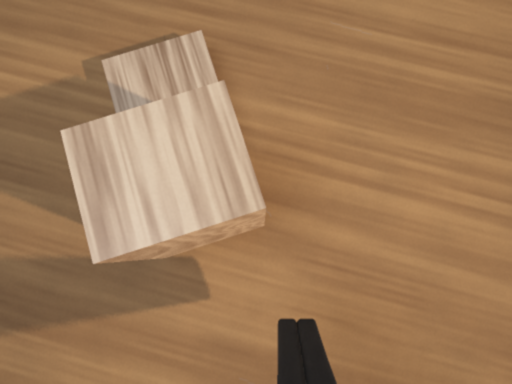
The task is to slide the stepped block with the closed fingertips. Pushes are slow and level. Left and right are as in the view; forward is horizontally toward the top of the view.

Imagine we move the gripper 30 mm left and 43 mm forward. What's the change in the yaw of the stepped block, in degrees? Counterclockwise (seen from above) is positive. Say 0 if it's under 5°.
0
